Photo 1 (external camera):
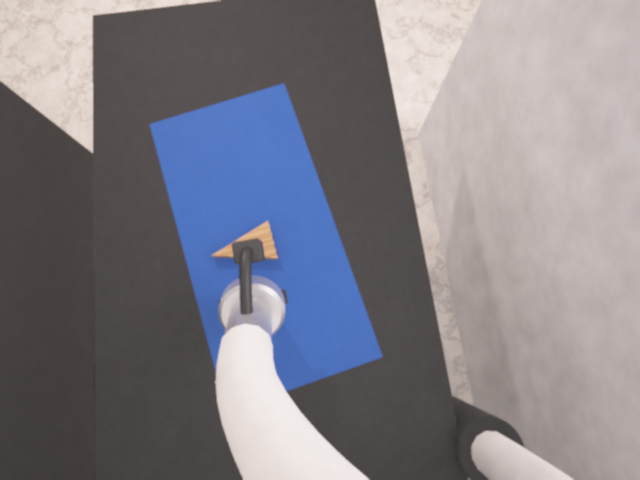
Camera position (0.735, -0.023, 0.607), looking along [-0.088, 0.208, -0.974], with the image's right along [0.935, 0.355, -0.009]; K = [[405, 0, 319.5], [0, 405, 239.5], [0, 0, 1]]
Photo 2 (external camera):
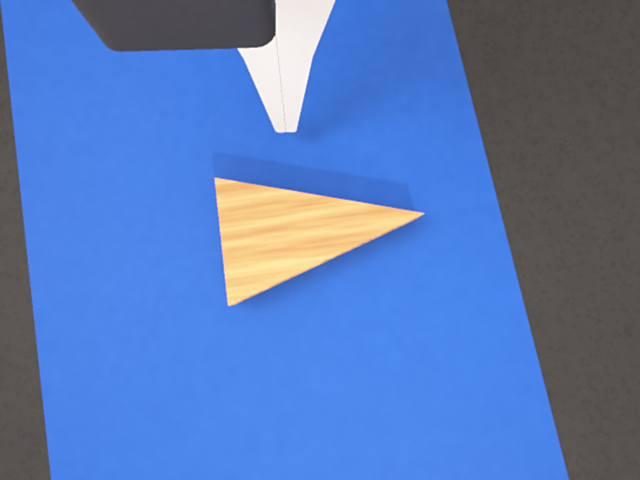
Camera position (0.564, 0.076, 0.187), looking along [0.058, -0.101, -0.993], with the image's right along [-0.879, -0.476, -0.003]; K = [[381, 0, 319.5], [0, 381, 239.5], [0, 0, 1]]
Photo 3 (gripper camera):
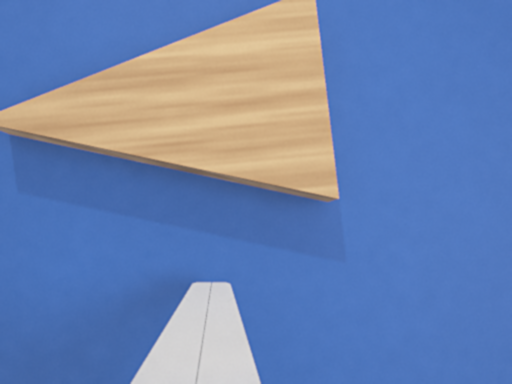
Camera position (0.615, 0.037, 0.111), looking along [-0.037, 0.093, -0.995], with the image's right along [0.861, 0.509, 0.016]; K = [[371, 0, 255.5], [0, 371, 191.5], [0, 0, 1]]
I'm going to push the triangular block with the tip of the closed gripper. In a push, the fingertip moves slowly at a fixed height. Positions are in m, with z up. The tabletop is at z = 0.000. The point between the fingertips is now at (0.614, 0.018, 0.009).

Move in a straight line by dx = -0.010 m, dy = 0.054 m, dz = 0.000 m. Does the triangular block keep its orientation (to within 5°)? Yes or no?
No
